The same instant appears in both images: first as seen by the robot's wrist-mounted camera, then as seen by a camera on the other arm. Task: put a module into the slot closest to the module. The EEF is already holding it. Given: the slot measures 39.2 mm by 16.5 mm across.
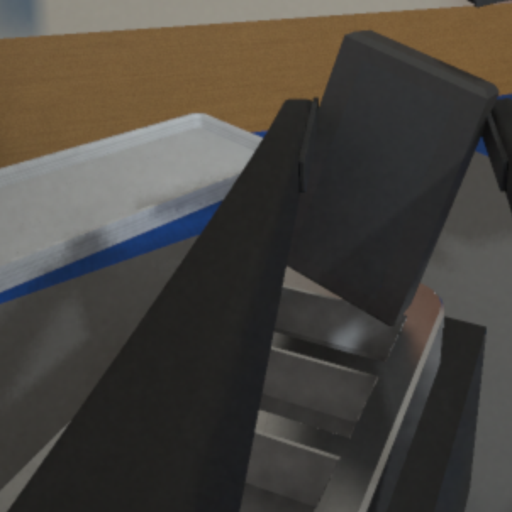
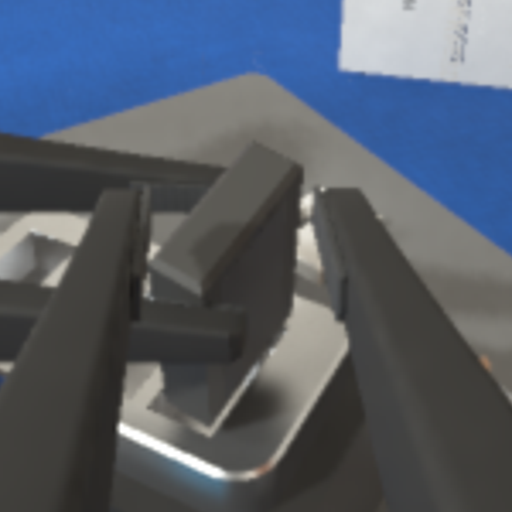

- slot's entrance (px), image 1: [317, 317]
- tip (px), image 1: [337, 283]
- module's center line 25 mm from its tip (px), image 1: [372, 193]
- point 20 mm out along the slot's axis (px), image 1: [319, 243]
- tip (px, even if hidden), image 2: [230, 358]
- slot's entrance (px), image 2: [220, 365]
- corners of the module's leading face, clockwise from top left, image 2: [251, 298], [283, 317], [208, 423], [174, 401]
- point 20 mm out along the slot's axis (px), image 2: [220, 304]
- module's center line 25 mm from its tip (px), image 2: [229, 303]
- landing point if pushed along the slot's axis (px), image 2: [230, 380]
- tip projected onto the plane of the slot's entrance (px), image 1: [336, 309]
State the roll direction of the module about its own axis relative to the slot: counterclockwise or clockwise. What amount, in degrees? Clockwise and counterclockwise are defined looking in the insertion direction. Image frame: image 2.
clockwise, 5 degrees
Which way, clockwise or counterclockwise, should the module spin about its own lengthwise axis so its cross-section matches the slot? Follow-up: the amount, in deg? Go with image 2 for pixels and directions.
counterclockwise, 5 degrees
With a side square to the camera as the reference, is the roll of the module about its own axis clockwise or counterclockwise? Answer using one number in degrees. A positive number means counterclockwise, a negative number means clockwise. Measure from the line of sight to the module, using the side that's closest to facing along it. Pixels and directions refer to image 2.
-34
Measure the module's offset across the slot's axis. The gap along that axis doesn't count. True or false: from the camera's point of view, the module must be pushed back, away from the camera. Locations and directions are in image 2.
True
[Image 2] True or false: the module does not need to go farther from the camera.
False
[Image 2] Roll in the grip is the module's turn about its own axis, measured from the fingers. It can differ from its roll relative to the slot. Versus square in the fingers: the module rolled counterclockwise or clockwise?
clockwise
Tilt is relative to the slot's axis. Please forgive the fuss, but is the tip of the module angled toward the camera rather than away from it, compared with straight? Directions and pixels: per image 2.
No
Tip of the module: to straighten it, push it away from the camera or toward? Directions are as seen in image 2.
Toward
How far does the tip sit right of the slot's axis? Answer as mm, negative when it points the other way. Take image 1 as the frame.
4
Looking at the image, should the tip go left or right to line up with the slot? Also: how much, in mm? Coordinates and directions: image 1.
left, 4 mm
